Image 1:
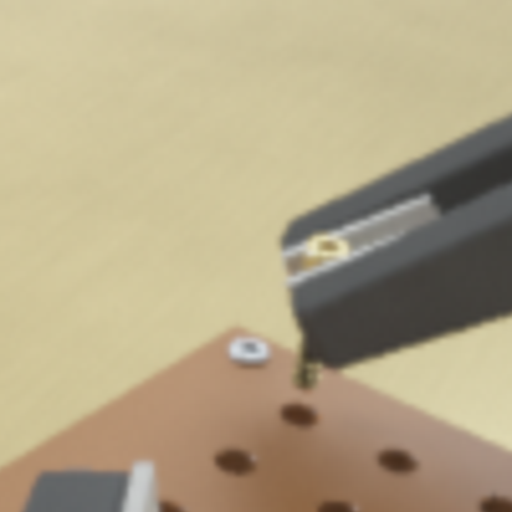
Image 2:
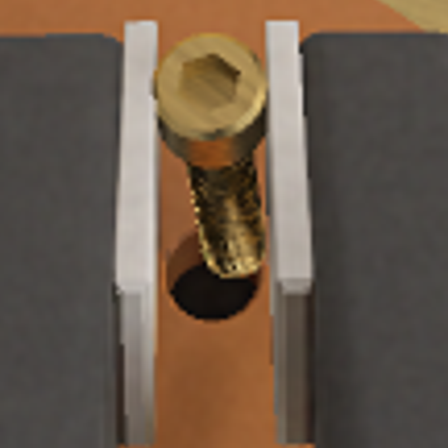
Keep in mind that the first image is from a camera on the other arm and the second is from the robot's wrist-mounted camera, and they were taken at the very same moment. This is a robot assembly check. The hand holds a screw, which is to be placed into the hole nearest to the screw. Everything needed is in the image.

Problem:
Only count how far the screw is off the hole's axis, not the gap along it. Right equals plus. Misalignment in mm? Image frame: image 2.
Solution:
1.1 mm

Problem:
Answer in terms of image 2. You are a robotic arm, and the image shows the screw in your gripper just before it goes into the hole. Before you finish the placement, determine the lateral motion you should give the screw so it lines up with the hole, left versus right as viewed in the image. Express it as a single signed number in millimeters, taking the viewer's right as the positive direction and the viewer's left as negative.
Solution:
-1.1 mm

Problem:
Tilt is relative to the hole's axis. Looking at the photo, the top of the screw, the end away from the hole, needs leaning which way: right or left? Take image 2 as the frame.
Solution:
right

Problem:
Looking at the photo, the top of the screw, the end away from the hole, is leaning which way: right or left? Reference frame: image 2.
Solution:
left
